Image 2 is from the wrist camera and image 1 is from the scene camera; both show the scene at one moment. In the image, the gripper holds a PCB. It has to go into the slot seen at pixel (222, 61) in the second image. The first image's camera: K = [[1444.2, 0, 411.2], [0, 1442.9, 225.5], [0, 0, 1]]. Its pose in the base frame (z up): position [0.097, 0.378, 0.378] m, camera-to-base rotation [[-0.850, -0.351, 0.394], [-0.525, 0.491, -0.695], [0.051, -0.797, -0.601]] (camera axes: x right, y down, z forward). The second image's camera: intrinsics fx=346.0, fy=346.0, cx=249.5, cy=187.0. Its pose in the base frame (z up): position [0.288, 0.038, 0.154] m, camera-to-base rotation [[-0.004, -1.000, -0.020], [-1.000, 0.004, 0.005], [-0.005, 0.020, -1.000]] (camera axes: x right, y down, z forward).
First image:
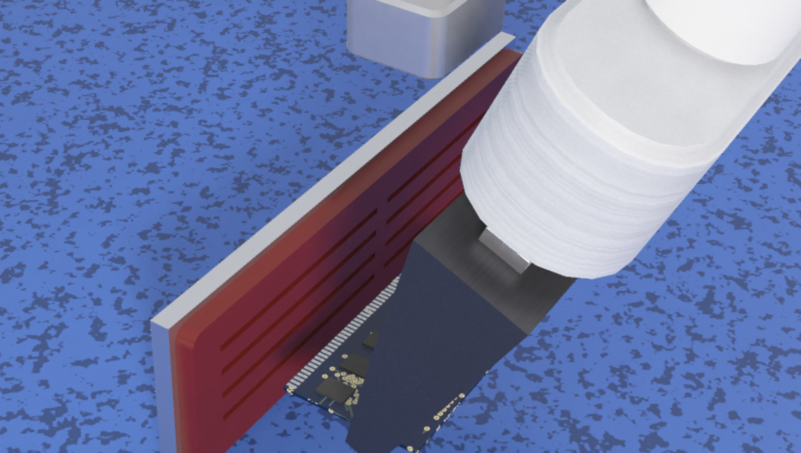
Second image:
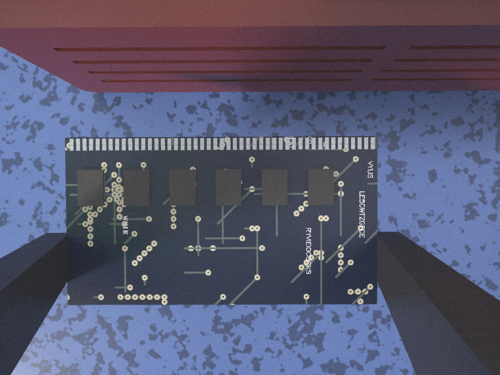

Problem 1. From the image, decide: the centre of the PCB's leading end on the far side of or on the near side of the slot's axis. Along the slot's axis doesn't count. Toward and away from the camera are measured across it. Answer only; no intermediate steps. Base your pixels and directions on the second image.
near side

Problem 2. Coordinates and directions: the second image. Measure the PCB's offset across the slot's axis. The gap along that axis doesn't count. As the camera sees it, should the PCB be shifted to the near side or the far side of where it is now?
the far side

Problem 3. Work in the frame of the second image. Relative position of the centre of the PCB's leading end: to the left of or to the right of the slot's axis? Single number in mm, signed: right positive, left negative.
-0.6

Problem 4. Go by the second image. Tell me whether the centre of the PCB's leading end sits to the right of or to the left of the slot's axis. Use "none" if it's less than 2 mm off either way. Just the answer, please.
none

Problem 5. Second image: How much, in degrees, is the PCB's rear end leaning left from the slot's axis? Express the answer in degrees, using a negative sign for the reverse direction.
0

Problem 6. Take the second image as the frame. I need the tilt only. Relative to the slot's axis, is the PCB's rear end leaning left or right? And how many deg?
0 deg

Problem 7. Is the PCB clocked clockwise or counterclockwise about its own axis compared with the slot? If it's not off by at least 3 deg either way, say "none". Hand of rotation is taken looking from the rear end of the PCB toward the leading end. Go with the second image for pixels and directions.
none
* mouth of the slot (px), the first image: [303, 298]
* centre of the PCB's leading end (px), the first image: [362, 311]
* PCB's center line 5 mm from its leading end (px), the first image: [374, 316]
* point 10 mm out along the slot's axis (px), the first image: [326, 308]
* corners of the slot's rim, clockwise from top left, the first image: [223, 367], [374, 231], [374, 236], [224, 373]
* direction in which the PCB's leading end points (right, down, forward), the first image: [-0.85, -0.35, 0.39]
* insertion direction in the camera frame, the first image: [-0.85, -0.35, 0.39]
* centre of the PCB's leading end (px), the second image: [221, 137]
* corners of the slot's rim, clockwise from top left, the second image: [75, 60], [369, 59], [366, 62], [80, 63]
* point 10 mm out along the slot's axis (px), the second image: [222, 92]
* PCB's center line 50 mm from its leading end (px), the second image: [222, 298]
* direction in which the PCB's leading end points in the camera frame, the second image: [0.00, -1.00, -0.02]
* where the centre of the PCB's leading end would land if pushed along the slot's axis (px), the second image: [220, 54]
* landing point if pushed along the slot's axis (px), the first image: [303, 285]

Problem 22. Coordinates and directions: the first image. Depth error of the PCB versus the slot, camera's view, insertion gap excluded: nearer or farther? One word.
nearer

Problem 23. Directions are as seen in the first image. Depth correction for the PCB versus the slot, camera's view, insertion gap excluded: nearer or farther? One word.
farther
